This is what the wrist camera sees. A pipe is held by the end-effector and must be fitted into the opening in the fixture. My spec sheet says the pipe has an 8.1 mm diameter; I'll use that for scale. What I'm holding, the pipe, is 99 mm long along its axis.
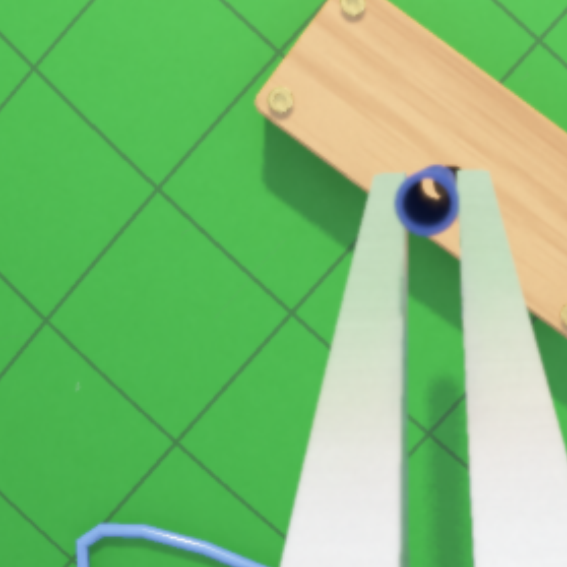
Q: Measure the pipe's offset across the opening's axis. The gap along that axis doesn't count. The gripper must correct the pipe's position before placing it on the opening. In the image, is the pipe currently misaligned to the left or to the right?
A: To the left
